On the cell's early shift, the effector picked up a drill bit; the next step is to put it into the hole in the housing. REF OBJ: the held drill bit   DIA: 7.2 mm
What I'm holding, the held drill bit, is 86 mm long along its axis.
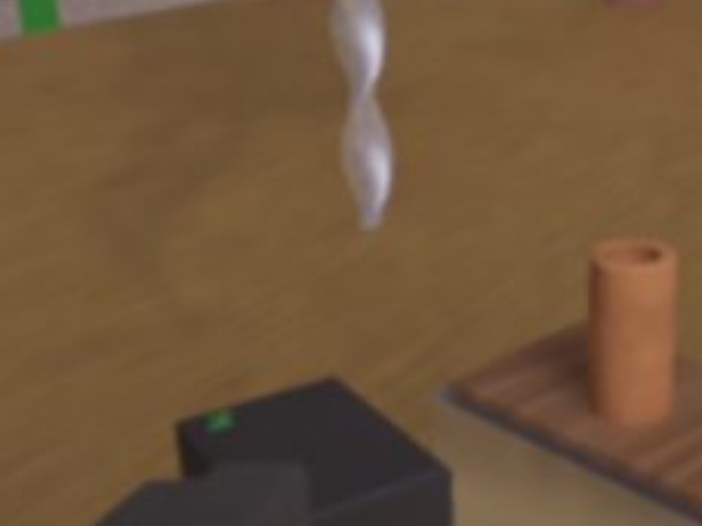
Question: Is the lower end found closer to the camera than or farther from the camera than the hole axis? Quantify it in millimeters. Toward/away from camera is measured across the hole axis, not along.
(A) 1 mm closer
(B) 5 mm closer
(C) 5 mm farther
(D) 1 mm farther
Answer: B
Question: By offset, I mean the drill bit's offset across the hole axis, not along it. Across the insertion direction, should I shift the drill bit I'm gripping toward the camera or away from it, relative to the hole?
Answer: I should shift it away from the camera.
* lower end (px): [370, 221]
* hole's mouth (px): [632, 253]
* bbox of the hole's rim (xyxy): [604, 243, 660, 263]
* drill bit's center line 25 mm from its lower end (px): [359, 52]
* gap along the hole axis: 8 mm
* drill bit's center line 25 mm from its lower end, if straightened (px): [359, 52]
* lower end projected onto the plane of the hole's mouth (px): [373, 271]
